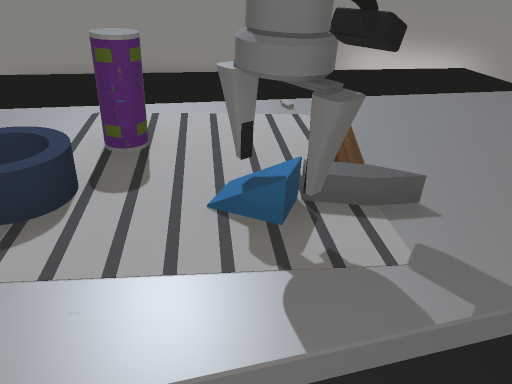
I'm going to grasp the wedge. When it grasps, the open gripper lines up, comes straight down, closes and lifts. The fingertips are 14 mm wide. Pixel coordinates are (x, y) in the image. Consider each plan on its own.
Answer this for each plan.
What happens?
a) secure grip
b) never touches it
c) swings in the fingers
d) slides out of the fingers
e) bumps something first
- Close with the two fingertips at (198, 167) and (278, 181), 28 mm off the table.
e
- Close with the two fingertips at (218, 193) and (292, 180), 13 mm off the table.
e
